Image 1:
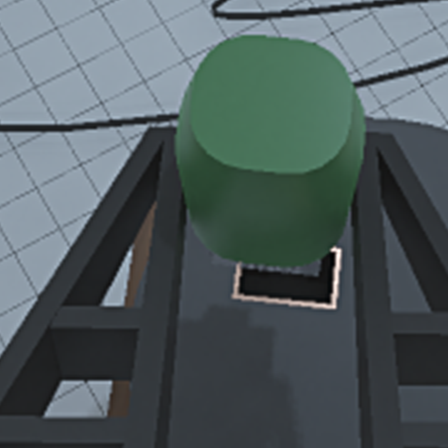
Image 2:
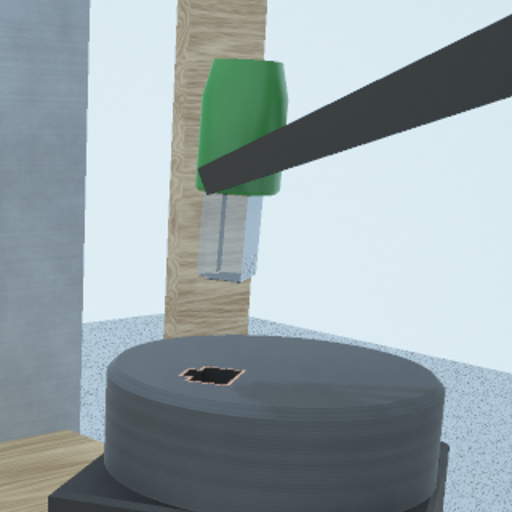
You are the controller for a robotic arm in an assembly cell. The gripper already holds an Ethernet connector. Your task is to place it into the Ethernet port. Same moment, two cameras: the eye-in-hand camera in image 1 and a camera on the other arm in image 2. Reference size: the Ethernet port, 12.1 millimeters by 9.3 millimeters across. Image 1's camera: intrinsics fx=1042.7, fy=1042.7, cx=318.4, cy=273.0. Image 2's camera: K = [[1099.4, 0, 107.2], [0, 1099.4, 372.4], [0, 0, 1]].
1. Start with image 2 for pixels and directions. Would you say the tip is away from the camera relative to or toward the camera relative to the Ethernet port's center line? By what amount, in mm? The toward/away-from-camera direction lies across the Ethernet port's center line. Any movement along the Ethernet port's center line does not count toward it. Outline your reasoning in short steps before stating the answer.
Image 2: tip at (230, 277), Ethernet port at (215, 375)
Image 1: tip at (268, 242), Ethernet port at (287, 273)
Let g be the gap along the axis, d the offset away from image 2's camera, and s the offset to the right in image 2
s ≈ 1.6 mm
In image 2 it looks 17.6 mm out along the axis: 0.97 g + 0.23 d = 17.6
In image 1 it looks -2.3 mm across the axis (right is positive): 0.98 d + 0.22 s = -2.3
Solving: g = 18.8 mm, d = -2.7 mm
Answer: toward, 2.7 mm
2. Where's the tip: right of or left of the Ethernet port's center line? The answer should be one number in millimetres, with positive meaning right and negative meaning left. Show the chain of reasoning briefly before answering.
Tip at (230, 277), Ethernet port at (215, 375)
Gap along the axis ≈ 18.8 mm
Pushed straight in, it lands at (224, 379)
Its miss has a component of 9.0 px right
Scale that way ≈ 5.5 px/mm
Offset = 9.0 / 5.5 = 1.6 mm
Answer: 1.6
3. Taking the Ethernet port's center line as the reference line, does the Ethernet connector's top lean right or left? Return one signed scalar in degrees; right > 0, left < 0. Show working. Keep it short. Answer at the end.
Tip at (230, 277)
30 mm back along its center line: (245, 103)
If it were straight, that would be at (239, 103)
The difference has a component of 5.3 px right
At about 5.88 px/mm, that's 5.3 / 5.88 = 0.9 mm
Its top leans asin(0.9 / 30) = 2° that way, so its tip points left
Answer: 2
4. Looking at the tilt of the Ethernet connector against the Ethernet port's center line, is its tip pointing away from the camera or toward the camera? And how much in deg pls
0 deg
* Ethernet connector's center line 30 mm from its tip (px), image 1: (271, 138)
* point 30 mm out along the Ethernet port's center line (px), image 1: (294, 188)
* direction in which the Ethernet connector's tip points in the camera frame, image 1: [-0.05, 0.26, 0.97]
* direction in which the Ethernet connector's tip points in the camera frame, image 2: [-0.06, 0.97, 0.24]
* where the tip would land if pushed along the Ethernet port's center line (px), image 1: (267, 288)
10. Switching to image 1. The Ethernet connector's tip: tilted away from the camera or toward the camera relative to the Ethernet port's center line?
away
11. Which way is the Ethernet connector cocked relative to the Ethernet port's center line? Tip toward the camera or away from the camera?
away
